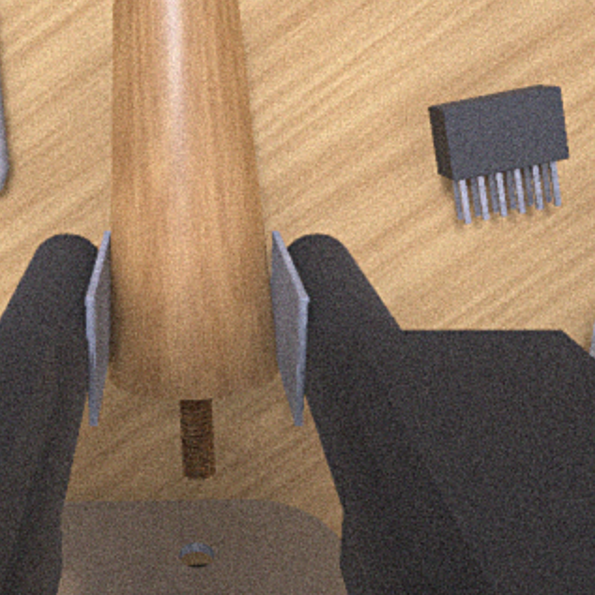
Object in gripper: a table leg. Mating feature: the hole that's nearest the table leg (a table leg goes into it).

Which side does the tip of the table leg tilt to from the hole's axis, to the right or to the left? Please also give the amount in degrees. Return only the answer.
Right, 3°
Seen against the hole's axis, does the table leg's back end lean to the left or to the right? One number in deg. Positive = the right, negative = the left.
-3
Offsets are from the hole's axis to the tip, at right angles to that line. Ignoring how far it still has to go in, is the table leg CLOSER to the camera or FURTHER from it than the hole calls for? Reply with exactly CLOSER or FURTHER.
FURTHER
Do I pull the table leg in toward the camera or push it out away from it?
Pull it in toward the camera, 2.7 mm.
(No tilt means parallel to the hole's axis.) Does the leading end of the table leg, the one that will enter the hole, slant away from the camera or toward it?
toward
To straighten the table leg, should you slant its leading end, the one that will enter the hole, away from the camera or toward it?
away
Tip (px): (199, 473)
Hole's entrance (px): (197, 554)
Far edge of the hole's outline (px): (197, 542)
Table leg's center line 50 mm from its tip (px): (185, 191)
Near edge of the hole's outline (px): (197, 567)
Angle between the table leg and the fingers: 102°
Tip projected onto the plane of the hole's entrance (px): (199, 544)
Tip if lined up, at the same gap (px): (196, 482)
